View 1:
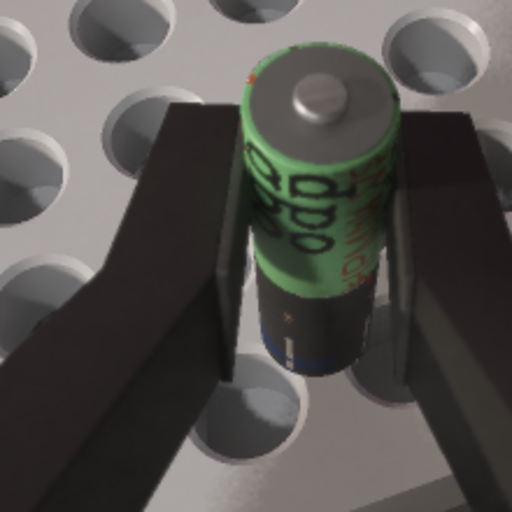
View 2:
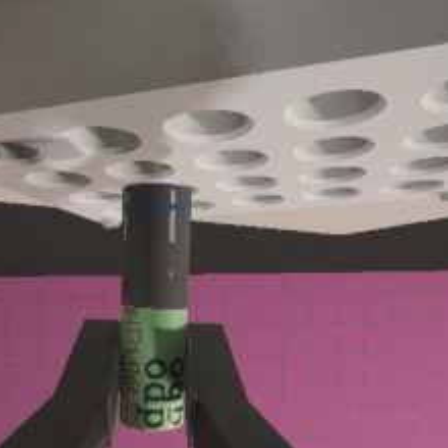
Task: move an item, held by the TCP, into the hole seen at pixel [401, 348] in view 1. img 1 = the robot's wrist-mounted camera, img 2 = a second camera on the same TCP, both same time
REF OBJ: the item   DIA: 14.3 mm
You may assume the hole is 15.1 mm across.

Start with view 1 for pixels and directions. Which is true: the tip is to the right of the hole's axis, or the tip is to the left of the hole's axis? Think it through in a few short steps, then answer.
Tip at [315, 326], hole at [401, 348]
Gap along the axis ≈ 9.3 mm
Pushed straight in, it lands at [318, 351]
Its miss has a component of 83.1 px to the left
Scale that way ≈ 7.2 px/mm
Offset = 83.1 / 7.2 = 11.5 mm
So: left
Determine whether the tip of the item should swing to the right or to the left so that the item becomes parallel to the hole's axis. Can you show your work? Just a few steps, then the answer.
Tip at [315, 326]
50 mm back along its center line: [321, 102]
If it were straight, that would be at [286, 118]
The difference has a component of 34.7 px to the right
At about 11.28 px/mm, that's 34.7 / 11.28 = 3.1 mm
Its rear end leans asin(3.1 / 50) = 4° that way, so its tip points to the left
So: right
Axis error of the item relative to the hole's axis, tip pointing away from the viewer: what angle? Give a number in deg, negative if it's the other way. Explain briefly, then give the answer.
If it were straight, the item would be seen about 22° from end-on
It's seen about 23° from end-on
Its rear end leans 23 - 22 = 1° away from the viewer, so its tip points toward the viewer
So: -1
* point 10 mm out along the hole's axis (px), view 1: [403, 322]
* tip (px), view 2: [157, 189]
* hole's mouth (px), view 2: [99, 142]
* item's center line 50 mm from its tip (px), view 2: [151, 422]
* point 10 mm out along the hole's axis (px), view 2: [101, 193]
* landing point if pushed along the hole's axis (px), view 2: [156, 141]
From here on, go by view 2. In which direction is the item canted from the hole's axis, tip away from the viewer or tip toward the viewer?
toward
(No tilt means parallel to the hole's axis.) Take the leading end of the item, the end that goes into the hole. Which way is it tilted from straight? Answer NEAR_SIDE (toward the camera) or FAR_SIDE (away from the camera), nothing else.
NEAR_SIDE
